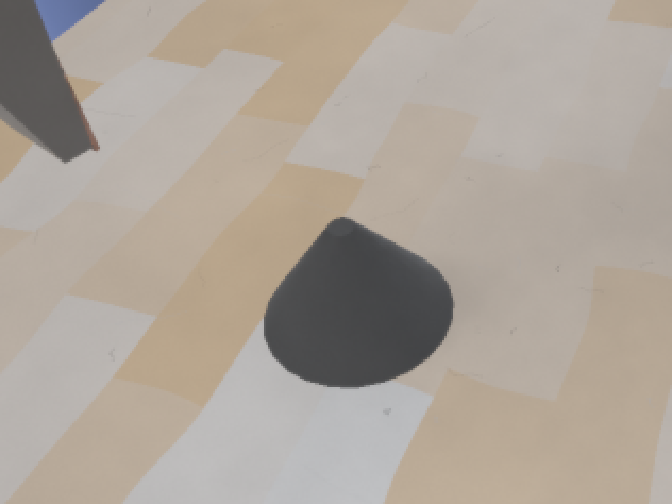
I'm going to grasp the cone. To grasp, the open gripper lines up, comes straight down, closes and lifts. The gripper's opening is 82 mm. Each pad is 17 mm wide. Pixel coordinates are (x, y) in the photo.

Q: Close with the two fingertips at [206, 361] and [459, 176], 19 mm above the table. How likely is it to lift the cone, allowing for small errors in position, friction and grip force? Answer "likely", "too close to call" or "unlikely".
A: too close to call
